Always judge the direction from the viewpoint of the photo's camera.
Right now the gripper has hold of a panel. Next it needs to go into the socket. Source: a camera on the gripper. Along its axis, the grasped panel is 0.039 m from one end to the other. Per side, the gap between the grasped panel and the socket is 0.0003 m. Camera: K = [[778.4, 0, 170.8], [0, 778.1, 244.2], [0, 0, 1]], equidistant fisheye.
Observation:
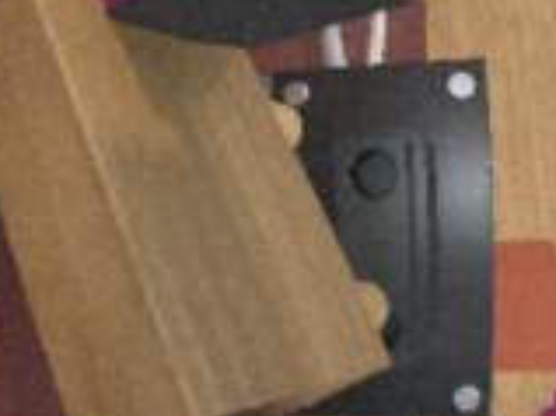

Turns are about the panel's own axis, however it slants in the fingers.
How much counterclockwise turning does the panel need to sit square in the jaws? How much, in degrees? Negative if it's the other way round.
-30
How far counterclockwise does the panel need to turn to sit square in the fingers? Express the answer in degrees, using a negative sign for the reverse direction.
-30
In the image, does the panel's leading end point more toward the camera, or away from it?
away
